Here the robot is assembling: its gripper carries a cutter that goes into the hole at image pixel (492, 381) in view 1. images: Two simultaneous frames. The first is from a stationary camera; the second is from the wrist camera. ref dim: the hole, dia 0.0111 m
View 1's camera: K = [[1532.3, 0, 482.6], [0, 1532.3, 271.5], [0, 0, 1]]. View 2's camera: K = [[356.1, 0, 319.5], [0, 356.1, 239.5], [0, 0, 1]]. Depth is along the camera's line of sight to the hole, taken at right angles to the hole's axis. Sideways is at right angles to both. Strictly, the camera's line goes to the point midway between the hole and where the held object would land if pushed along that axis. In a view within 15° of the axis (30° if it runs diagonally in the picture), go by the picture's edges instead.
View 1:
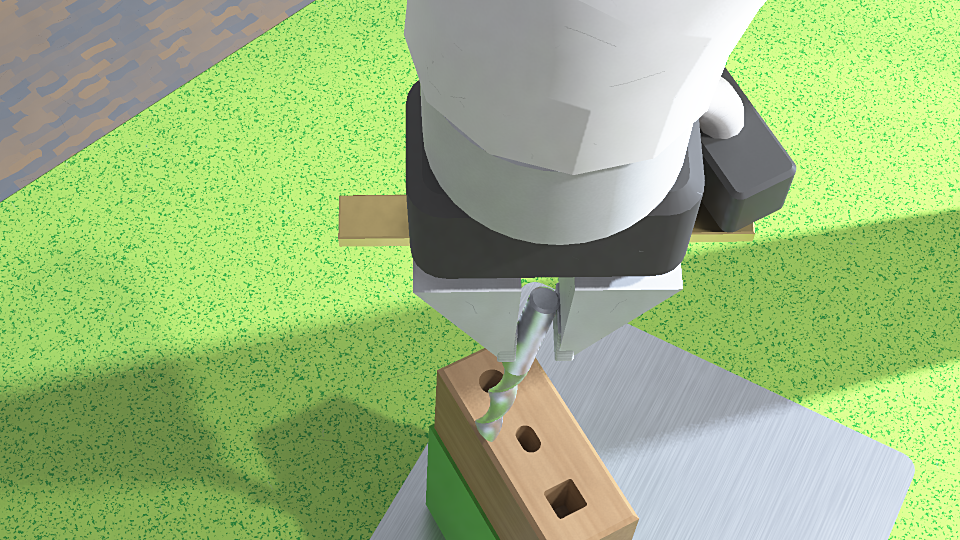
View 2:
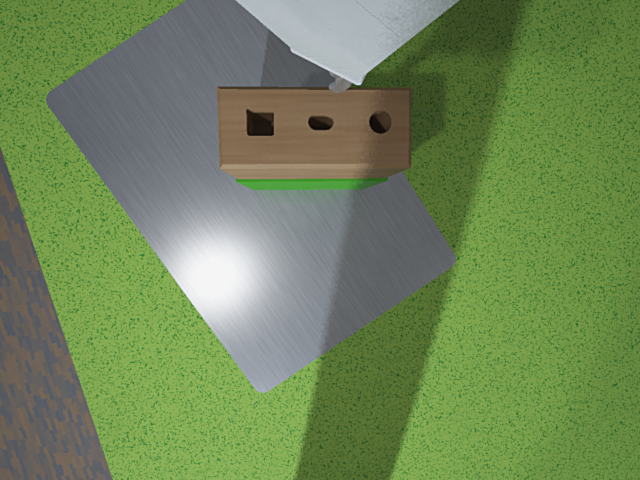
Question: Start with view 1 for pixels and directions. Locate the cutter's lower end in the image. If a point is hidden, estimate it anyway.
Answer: [485, 431]

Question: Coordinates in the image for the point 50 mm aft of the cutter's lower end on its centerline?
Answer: [511, 373]

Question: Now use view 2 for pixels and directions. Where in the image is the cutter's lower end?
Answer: [340, 85]

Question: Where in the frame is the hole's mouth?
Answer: [380, 122]

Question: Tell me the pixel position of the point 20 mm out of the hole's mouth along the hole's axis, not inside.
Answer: [391, 110]

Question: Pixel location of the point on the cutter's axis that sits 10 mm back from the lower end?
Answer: [341, 80]

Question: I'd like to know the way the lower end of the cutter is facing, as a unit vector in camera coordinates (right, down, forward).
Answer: [0.02, -0.20, 0.98]

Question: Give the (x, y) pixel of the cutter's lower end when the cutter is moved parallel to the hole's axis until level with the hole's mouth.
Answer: [338, 89]

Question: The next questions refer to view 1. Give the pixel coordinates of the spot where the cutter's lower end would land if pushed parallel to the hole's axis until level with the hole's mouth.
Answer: [484, 437]

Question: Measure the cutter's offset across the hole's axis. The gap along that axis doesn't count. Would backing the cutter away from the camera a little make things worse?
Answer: No

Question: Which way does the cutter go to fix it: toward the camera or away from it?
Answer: Away from the camera, 25.3 mm.

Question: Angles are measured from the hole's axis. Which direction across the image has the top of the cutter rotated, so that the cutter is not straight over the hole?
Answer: Right

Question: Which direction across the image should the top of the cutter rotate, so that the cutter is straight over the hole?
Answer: Left

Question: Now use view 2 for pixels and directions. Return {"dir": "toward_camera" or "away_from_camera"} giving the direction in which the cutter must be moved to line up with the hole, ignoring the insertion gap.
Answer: {"dir": "toward_camera"}

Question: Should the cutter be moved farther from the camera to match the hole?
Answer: No
